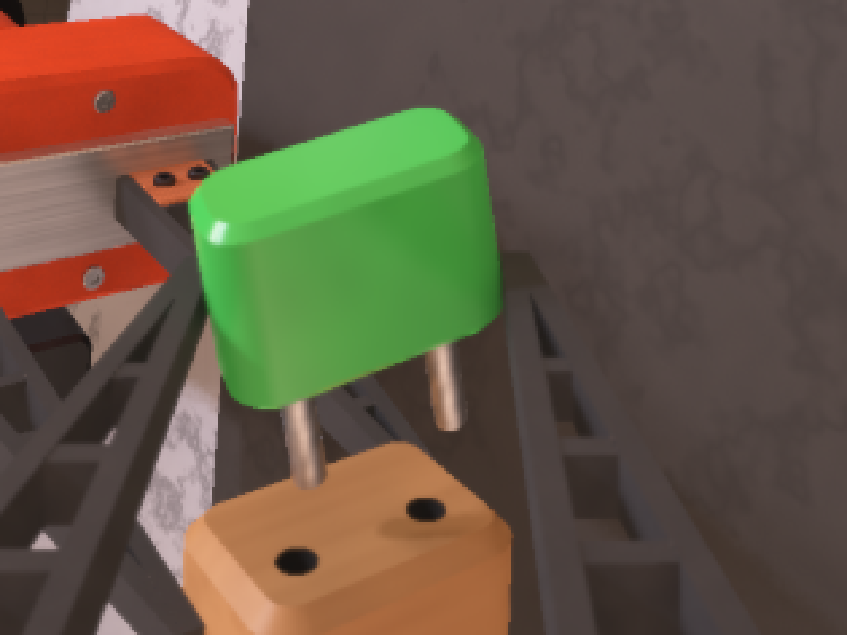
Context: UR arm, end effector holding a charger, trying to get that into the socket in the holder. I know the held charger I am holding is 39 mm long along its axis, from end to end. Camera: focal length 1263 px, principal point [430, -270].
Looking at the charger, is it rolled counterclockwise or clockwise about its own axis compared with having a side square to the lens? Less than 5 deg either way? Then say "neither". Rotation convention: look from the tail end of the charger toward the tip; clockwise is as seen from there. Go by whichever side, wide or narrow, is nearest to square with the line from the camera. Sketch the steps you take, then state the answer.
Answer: Across its tip, its midline runs from [294, 486] to [466, 415]
Square to the camera, that would run from [291, 471] to [472, 428]
So it's rolled about 13° counterclockwise
So: Counterclockwise
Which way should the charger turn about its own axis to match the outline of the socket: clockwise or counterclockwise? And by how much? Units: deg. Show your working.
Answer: Across its tip, its midline runs from [294, 486] to [466, 415]
Matched to the socket, that would run from [304, 500] to [455, 403]
So it's rolled about 14° clockwise
So: Counterclockwise, 14 deg
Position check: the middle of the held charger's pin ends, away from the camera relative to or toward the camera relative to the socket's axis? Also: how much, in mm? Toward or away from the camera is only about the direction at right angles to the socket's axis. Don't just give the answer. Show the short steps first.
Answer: Tip at [382, 449], socket at [363, 534]
Gap along the axis ≈ 9.4 mm
Pushed straight in, it lands at [380, 524]
Its miss has a component of 10.4 px away from the camera
Scale that way ≈ 5.01 px/mm
Offset = 10.4 / 5.01 = 2.1 mm
So: Away, 2.1 mm
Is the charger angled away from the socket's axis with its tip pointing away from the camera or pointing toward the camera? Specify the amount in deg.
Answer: Away, 10 deg
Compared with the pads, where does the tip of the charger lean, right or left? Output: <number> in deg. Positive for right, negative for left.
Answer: 8
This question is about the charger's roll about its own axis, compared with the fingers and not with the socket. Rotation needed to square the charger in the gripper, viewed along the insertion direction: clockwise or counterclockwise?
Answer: Clockwise
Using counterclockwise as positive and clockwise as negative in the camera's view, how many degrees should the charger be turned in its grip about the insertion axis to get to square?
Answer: -21°
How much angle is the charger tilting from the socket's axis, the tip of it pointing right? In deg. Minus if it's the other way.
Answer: 10
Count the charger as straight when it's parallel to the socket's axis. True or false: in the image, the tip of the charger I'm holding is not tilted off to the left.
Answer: True
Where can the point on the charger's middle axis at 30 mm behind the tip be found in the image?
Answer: [347, 232]
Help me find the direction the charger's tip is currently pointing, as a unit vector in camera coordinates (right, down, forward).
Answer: [0.14, 0.98, 0.16]
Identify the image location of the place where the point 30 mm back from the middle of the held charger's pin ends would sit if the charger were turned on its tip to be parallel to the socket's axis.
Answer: [391, 211]
